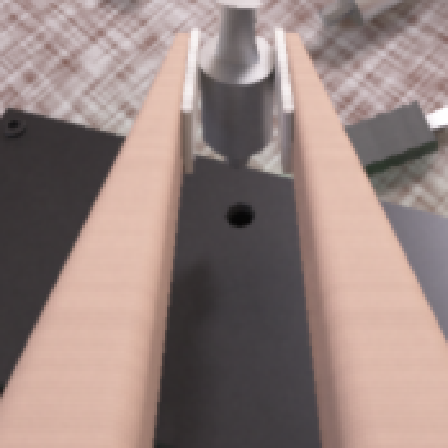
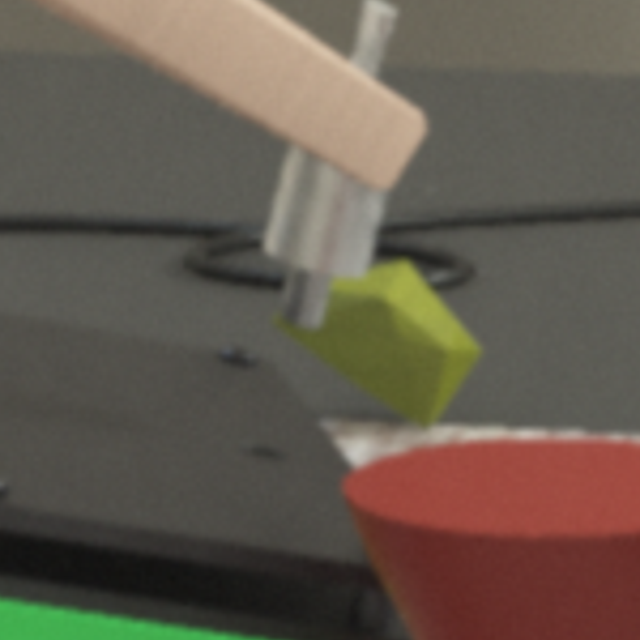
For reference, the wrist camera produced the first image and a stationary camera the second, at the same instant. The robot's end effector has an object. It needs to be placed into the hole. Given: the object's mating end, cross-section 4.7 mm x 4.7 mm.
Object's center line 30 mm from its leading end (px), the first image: (237, 41)
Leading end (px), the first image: (237, 158)
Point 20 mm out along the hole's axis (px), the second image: (295, 289)
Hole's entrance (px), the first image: (240, 215)
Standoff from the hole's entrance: 16 mm
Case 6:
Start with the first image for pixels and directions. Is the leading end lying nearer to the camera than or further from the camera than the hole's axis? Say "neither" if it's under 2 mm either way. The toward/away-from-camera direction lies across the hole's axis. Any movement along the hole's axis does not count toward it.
neither
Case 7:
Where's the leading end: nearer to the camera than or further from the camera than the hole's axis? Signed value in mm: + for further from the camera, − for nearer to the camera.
+1
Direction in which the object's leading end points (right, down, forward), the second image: [-0.28, 0.90, 0.32]
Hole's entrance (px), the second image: (262, 451)
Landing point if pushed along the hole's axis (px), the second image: (271, 454)
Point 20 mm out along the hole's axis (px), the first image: (229, 149)
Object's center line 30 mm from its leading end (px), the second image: (361, 79)
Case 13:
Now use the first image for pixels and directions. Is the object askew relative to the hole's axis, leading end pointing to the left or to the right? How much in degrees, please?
Left, 5 deg
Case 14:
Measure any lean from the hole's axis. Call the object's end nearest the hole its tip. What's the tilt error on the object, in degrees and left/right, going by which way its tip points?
5° left
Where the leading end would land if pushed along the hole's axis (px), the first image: (245, 211)
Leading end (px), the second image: (298, 321)
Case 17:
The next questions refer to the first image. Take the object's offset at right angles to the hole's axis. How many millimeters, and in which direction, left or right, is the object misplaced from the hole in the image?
1 mm, right
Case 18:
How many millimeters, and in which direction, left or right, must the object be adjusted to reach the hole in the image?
1 mm, left
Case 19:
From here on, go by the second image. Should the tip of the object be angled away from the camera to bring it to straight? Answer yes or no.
no
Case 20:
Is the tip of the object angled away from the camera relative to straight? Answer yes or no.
yes
